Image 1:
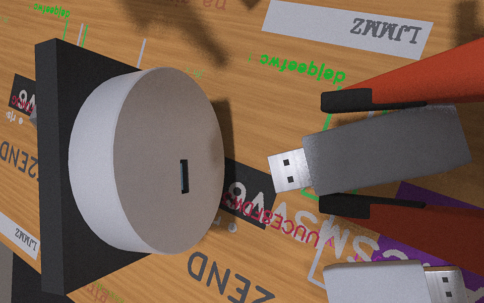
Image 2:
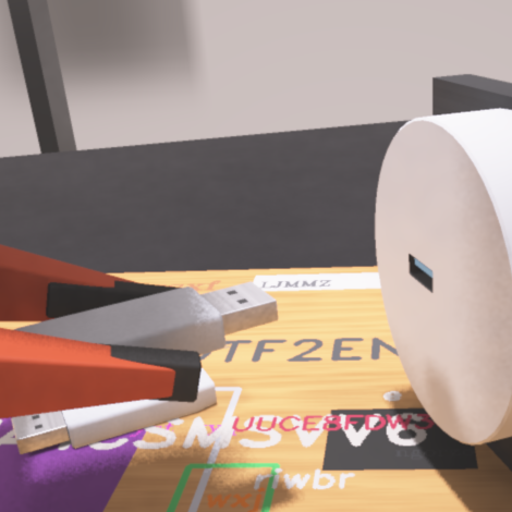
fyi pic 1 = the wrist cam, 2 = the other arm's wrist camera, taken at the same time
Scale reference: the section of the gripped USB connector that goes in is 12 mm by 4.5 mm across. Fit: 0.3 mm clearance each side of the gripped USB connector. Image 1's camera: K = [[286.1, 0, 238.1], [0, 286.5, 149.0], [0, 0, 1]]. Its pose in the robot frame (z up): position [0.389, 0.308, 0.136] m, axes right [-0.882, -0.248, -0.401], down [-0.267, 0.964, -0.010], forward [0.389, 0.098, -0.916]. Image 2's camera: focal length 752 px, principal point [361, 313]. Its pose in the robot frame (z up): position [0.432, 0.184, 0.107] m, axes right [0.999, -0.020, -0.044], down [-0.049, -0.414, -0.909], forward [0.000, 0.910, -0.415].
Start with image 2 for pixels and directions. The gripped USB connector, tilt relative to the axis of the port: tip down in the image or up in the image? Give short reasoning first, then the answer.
Tip at [265, 300]
30 mm back along its center line: [113, 340]
If it were straight, that would be at [108, 328]
The difference has a component of 12.4 px down in the image
At about 5.43 px/mm, that's 12.4 / 5.43 = 2.3 mm
Its rear end leans asin(2.3 / 30) = 4° that way, so its tip points up in the image
Answer: up

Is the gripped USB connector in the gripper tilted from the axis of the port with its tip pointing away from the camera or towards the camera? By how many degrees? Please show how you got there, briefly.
If it were straight, the gripped USB connector would be seen about 80° from end-on
It's seen about 70° from end-on
Its rear end leans 80 - 70 = 10° towards the camera, so its tip points away from the camera
Answer: away, 10 deg

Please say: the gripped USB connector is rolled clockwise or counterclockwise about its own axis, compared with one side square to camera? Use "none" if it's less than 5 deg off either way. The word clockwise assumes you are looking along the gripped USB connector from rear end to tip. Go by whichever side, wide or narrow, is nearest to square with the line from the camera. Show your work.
Across its tip, its midline runs from [264, 290] to [266, 310]
Square to the camera, that would run from [262, 289] to [268, 311]
So it's rolled about 25° clockwise
Answer: clockwise
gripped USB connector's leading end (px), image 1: [273, 174]
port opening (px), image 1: [184, 176]
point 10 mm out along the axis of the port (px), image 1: [208, 175]
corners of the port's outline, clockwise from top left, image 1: [179, 159], [187, 159], [189, 192], [181, 194]
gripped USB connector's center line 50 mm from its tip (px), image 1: [457, 132]
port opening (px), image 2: [420, 272]
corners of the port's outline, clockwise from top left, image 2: [408, 252], [433, 271], [433, 294], [409, 274]
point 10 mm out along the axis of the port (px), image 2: [376, 280]
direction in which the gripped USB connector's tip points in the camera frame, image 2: [0.86, -0.25, 0.45]
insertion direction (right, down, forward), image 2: [0.94, -0.18, 0.30]
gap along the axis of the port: 33.7 mm
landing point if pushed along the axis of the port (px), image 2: [420, 272]
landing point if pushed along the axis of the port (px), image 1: [184, 177]
